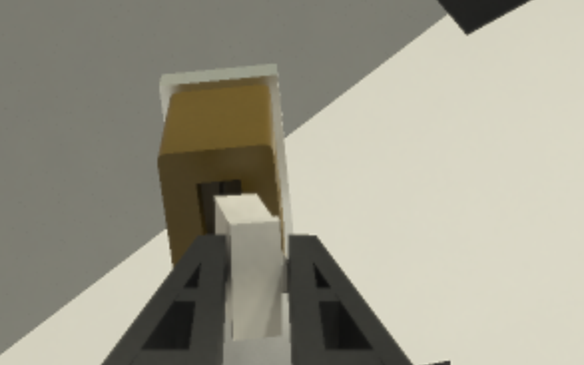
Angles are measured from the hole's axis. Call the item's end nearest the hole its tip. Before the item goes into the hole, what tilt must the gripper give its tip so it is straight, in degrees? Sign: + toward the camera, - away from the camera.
+13°
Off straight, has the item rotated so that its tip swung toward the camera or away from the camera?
Away from the camera
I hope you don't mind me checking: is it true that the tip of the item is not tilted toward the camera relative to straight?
Yes
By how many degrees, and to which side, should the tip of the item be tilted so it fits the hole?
10° to the right
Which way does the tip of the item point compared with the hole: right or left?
Left
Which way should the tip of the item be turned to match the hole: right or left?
Right
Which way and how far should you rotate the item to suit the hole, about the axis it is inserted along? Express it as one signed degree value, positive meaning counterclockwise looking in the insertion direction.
+6°
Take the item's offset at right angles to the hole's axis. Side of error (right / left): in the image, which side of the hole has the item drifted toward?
Right
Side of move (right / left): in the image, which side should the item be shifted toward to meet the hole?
Left
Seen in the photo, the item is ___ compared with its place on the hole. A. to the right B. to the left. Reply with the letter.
A
